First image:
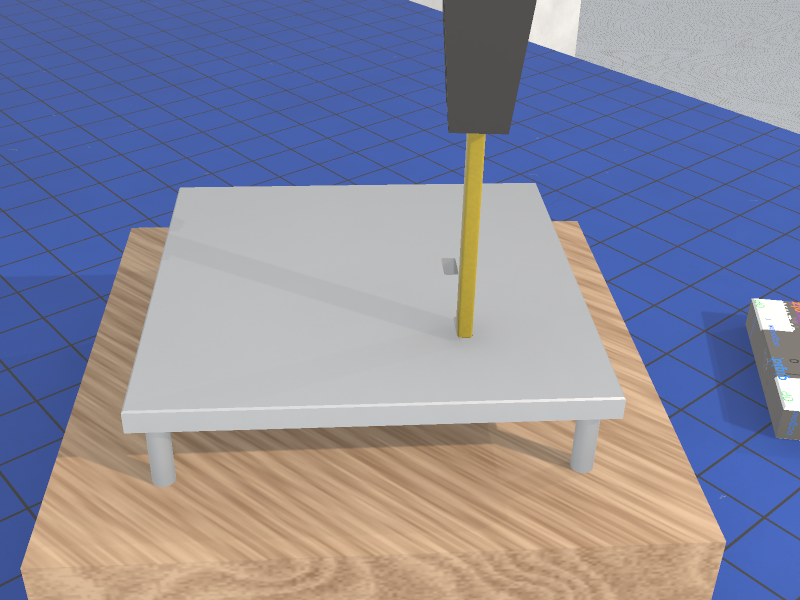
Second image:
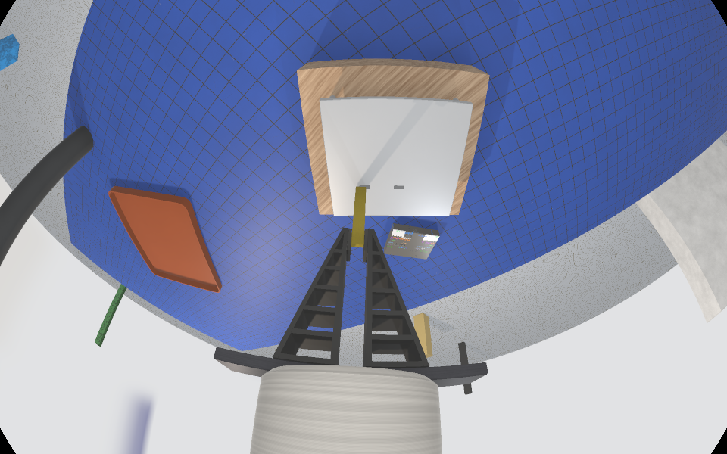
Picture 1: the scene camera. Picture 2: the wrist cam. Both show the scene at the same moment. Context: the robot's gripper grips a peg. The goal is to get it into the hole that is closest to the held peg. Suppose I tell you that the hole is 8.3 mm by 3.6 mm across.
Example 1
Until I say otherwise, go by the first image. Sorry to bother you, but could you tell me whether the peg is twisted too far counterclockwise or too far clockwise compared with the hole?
Clockwise
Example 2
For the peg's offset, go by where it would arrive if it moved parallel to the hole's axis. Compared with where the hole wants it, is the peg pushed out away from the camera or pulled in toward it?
Pulled in
